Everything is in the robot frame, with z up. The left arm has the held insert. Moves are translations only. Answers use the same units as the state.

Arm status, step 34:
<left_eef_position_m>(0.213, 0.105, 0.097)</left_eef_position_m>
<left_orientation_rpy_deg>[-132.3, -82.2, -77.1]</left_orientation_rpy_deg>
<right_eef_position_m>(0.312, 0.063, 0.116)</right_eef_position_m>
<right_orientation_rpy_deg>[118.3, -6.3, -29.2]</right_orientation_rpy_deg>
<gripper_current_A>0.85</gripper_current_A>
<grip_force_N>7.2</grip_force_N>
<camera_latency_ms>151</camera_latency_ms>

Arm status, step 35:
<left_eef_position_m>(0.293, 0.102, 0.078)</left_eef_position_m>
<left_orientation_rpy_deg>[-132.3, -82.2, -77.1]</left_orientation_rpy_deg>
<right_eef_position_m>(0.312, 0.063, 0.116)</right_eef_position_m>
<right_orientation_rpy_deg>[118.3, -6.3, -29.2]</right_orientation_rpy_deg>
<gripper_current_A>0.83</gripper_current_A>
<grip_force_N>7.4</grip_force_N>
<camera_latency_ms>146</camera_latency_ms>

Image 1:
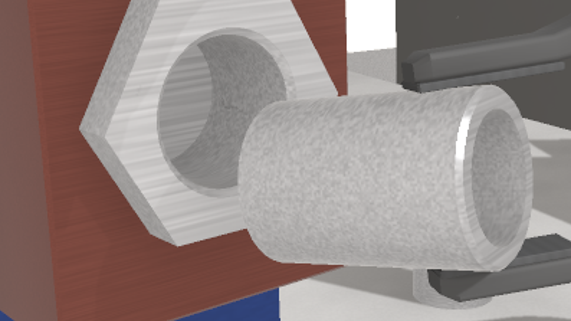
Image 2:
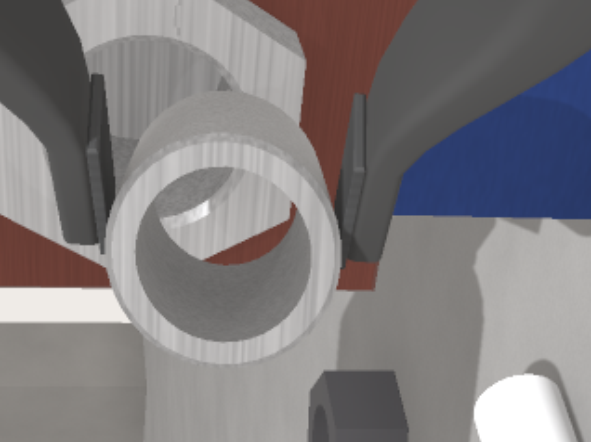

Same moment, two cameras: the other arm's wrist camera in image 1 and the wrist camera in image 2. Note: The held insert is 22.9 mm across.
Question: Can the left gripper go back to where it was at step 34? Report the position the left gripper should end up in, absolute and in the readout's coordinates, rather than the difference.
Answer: (0.213, 0.105, 0.097)
